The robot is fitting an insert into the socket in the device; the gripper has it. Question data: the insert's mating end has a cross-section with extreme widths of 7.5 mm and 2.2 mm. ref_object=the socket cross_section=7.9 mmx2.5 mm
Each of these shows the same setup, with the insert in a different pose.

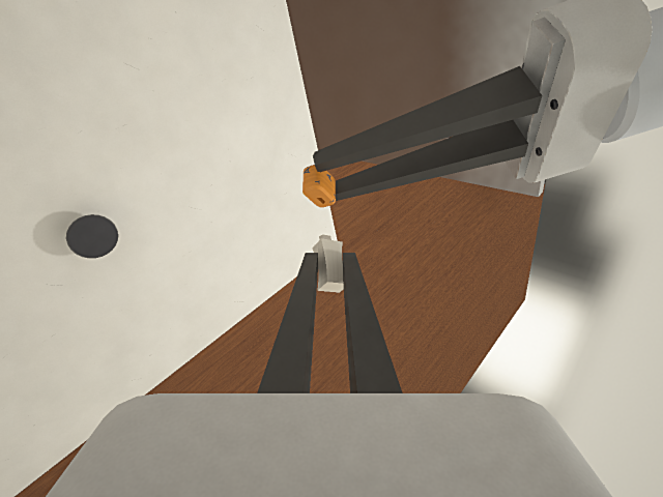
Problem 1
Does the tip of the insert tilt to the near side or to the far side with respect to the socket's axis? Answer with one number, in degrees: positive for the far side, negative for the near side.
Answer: 4

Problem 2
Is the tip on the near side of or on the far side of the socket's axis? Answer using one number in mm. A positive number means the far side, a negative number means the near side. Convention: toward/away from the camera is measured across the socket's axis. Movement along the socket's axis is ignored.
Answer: -1
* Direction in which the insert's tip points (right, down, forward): [-0.14, -0.87, 0.48]

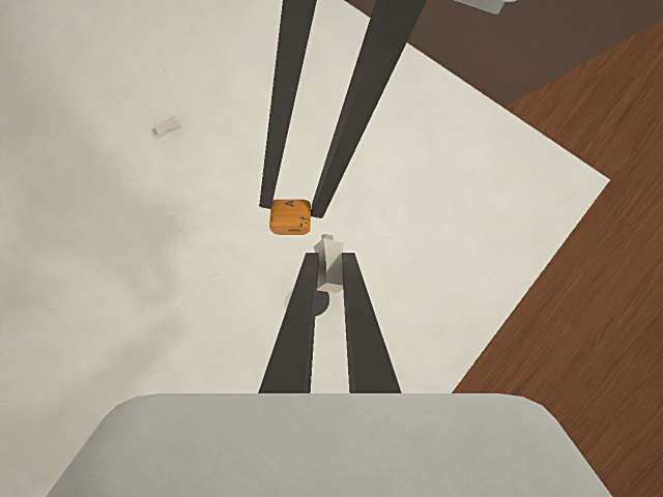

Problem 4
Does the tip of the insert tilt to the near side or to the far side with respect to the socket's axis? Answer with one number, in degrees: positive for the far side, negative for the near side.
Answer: 1

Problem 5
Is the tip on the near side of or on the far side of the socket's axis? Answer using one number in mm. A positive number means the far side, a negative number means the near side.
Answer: 2
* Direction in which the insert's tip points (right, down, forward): [-0.06, -0.89, 0.45]

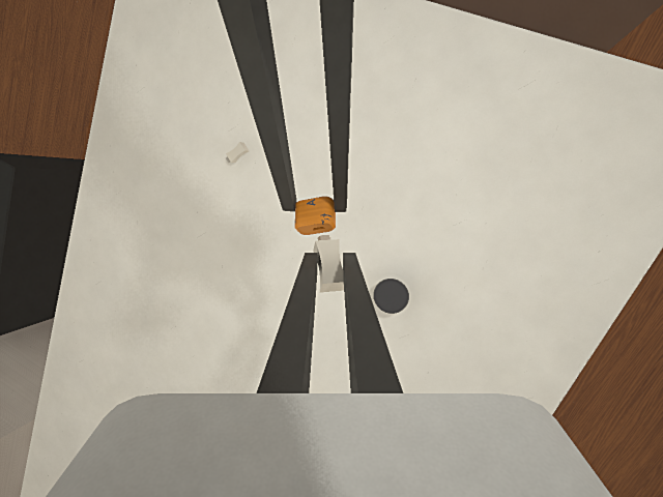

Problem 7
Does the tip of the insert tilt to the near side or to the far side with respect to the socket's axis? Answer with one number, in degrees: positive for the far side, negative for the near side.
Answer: 4

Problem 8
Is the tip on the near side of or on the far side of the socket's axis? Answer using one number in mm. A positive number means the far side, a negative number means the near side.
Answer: 3
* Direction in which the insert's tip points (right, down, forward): [-0.16, -0.86, 0.48]
